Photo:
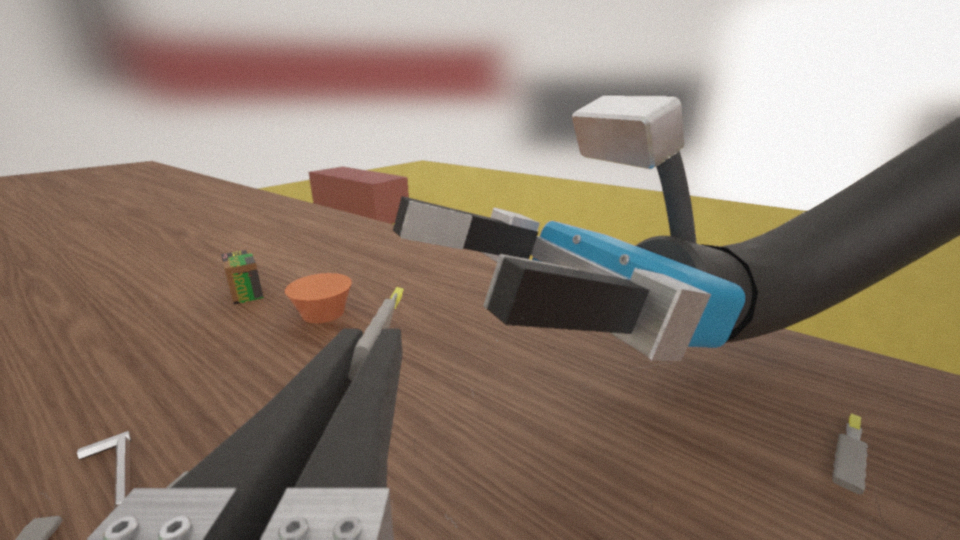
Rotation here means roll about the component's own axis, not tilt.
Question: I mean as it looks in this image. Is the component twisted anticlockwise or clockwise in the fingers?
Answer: clockwise
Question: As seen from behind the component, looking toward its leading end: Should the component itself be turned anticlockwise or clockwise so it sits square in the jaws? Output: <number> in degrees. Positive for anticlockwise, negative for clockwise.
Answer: 17
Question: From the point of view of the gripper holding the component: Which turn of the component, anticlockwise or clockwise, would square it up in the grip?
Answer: anticlockwise
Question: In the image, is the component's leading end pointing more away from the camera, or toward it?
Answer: away
